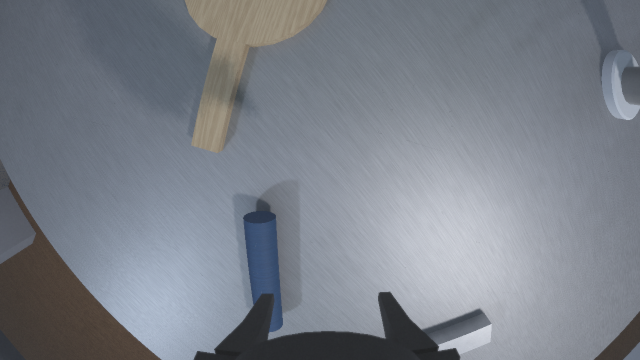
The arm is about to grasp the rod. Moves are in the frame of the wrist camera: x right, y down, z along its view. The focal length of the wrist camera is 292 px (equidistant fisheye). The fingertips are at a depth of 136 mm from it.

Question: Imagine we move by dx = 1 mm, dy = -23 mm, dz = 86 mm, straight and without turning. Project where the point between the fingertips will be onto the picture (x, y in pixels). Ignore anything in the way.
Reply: [325, 225]

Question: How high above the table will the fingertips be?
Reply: 44 mm

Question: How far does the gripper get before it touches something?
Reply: All the way

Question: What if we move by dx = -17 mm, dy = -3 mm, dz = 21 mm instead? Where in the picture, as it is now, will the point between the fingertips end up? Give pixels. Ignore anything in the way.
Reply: [294, 278]

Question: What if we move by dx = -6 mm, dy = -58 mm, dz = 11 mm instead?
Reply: [315, 180]

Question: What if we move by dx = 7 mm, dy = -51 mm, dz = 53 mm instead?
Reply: [335, 190]

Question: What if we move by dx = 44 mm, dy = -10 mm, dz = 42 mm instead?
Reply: [393, 255]
